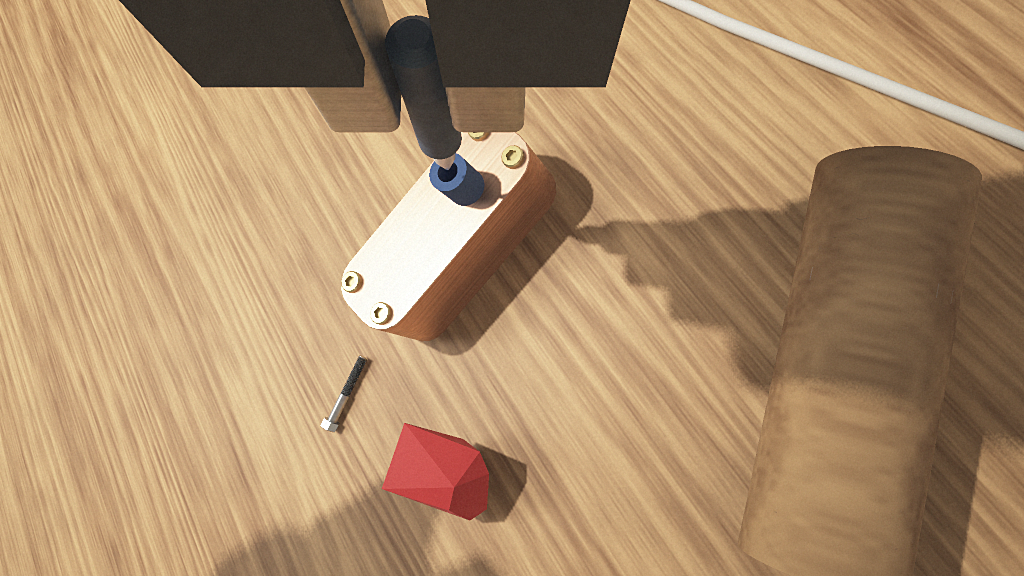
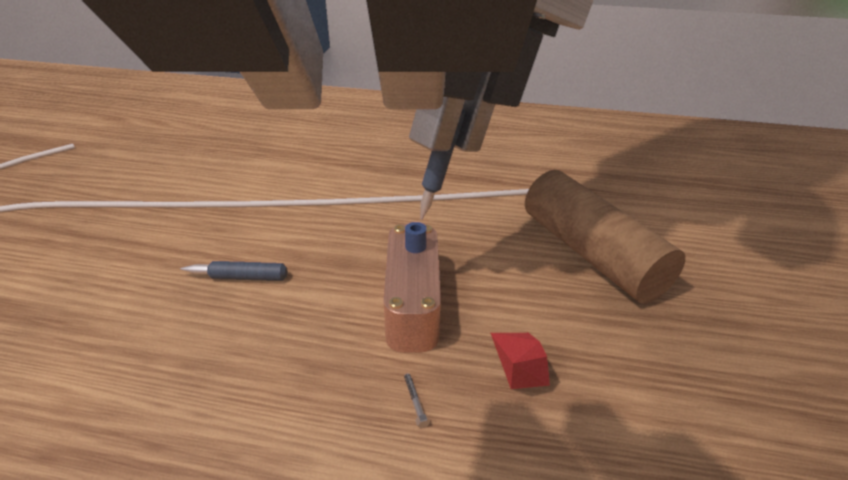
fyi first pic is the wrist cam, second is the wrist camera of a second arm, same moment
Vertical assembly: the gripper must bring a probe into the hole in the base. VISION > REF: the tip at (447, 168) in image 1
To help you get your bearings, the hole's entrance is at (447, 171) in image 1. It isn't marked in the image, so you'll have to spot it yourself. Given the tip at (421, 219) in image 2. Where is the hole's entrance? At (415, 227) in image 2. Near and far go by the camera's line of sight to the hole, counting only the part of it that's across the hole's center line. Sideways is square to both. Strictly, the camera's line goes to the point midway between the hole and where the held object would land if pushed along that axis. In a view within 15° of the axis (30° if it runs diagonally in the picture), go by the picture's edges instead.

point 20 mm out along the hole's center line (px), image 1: (406, 137)
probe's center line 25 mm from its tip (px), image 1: (435, 120)
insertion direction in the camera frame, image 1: [0.35, 0.20, 0.91]
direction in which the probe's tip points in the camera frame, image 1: [0.00, 0.20, 0.98]
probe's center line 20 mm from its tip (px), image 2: (433, 179)
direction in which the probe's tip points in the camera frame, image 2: [-0.28, 0.88, 0.37]
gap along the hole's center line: 4.4 mm
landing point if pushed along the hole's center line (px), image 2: (421, 227)
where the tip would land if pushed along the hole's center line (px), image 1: (455, 175)

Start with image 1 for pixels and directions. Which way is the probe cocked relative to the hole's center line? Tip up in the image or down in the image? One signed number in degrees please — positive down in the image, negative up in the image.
13

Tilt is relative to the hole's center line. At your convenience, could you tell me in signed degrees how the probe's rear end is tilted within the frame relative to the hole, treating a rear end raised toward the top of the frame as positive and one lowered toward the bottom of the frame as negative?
+13°

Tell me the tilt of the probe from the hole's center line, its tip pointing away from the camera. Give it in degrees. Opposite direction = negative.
16

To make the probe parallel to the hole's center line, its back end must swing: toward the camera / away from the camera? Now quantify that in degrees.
16° away

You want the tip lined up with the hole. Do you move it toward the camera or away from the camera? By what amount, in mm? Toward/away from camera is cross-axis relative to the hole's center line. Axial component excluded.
2.6 mm away

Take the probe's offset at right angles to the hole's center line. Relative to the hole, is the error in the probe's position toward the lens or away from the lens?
Toward the lens

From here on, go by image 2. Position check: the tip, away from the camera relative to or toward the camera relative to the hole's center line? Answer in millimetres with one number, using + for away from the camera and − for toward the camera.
0.6

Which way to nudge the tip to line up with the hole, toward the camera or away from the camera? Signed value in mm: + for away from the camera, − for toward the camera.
-0.6

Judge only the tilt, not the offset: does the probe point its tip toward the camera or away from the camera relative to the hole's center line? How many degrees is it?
14° toward

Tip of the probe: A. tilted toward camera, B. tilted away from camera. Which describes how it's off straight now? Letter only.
A
